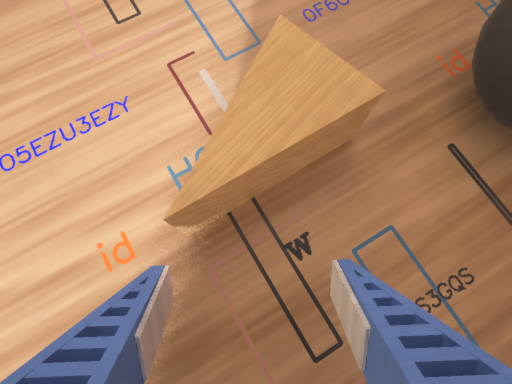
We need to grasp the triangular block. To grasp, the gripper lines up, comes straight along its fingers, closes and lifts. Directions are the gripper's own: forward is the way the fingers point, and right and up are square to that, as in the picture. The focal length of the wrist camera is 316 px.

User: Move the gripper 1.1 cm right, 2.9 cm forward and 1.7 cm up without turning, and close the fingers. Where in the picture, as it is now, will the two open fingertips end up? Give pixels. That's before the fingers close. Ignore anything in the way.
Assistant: [211, 200] and [342, 196]

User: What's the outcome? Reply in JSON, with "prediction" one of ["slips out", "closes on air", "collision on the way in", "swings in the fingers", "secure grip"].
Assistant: {"prediction": "collision on the way in"}

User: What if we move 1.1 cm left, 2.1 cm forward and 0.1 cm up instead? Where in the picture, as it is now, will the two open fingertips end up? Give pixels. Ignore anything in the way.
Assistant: [153, 248] and [288, 243]

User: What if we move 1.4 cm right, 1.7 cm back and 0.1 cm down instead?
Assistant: [208, 323] and [394, 316]

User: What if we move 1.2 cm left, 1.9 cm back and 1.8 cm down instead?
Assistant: [122, 375] and [302, 368]

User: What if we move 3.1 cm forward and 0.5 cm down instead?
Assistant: [189, 249] and [311, 245]

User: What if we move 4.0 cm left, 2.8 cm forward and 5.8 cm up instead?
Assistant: [55, 96] and [205, 92]
